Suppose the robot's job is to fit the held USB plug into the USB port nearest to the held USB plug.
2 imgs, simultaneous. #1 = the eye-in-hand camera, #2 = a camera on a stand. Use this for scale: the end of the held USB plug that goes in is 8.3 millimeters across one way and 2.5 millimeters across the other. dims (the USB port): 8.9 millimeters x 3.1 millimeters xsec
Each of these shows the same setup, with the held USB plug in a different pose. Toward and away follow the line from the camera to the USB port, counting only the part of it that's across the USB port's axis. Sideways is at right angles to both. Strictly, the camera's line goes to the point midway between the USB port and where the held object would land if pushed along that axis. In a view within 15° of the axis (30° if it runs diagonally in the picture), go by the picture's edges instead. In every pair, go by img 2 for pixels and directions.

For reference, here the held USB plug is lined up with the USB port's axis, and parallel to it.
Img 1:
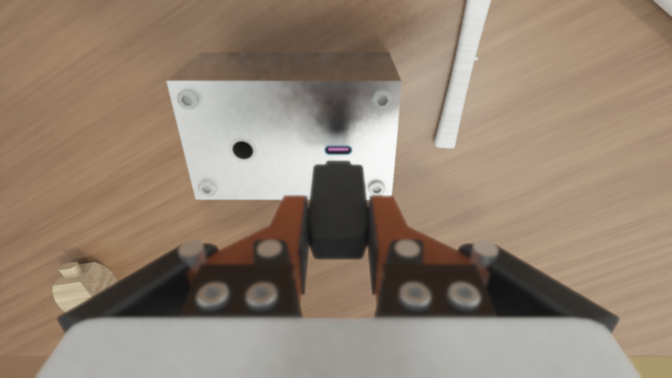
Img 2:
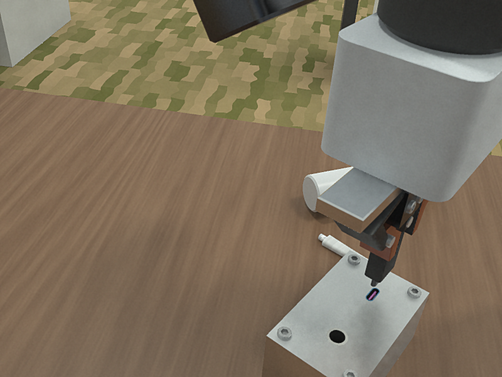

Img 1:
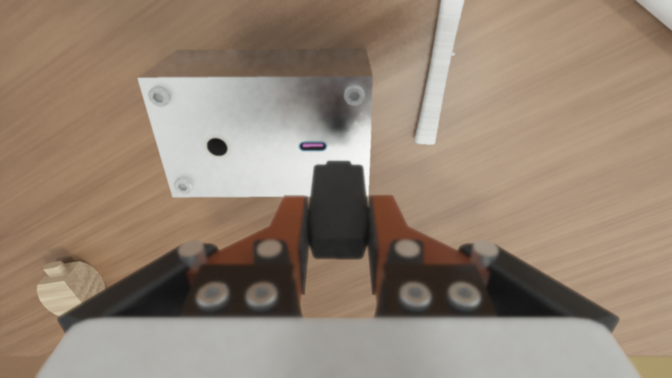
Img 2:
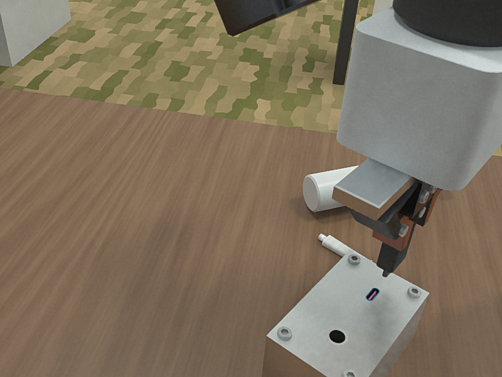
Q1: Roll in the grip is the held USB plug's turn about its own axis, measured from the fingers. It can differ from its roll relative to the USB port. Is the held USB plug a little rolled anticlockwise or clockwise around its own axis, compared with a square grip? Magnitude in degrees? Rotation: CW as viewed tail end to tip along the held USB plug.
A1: 0°

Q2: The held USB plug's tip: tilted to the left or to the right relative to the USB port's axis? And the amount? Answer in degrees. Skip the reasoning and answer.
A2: 0°
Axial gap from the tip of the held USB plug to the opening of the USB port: 9 mm

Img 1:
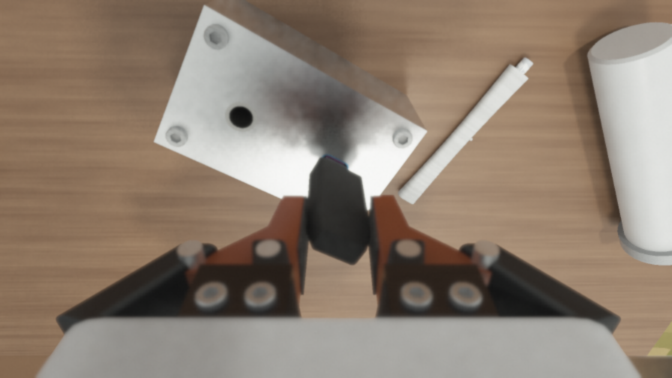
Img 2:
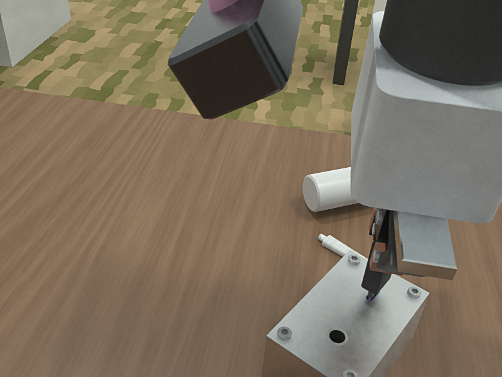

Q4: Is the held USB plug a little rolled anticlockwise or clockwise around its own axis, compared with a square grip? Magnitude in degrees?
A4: Clockwise, 30°

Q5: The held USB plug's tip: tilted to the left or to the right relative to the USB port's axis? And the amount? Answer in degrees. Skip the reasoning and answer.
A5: 0°
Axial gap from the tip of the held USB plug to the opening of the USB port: 1 mm

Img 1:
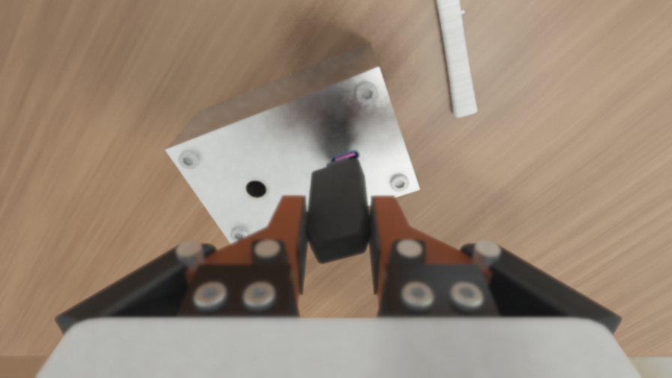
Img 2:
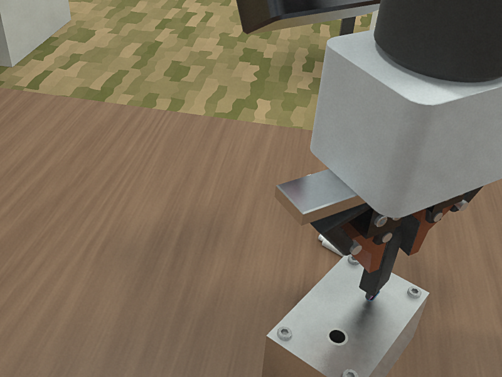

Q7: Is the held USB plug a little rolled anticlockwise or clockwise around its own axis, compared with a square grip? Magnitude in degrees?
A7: Anticlockwise, 20°

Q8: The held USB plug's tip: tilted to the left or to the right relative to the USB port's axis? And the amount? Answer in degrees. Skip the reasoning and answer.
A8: Left, 1°
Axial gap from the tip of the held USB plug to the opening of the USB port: 2 mm

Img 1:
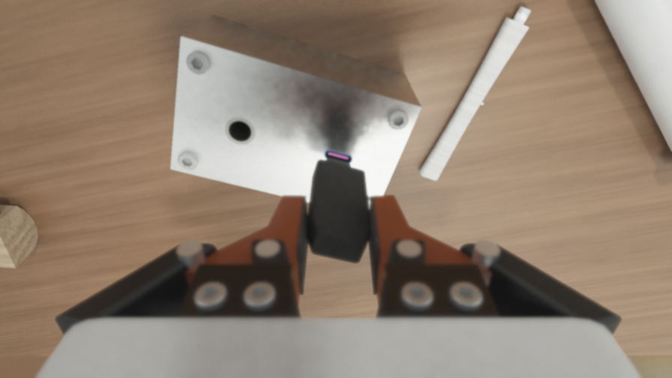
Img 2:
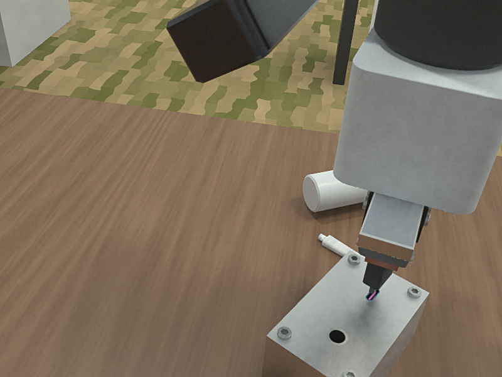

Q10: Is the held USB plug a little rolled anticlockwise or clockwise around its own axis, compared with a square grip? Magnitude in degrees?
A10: Clockwise, 17°

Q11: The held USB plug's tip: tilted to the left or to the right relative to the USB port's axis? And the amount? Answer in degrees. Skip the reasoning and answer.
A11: 0°
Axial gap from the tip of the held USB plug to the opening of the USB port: 4 mm

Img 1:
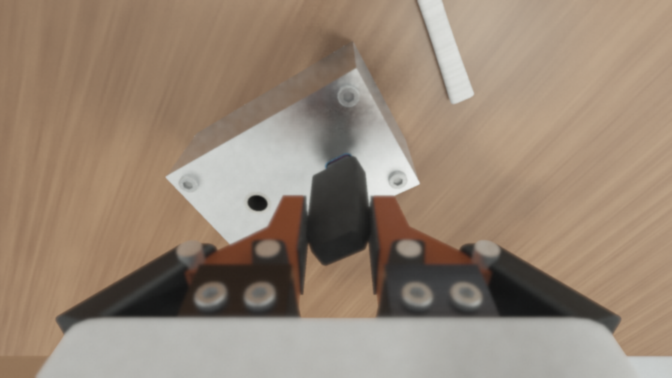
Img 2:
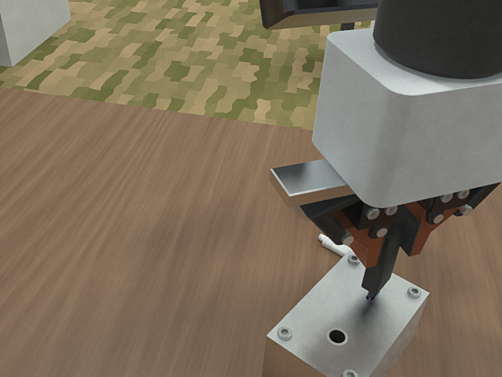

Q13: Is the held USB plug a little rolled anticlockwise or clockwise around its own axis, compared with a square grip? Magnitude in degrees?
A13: Anticlockwise, 30°

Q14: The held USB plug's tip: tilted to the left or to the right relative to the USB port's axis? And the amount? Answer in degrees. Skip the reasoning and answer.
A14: 0°
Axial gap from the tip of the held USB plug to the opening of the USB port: 1 mm
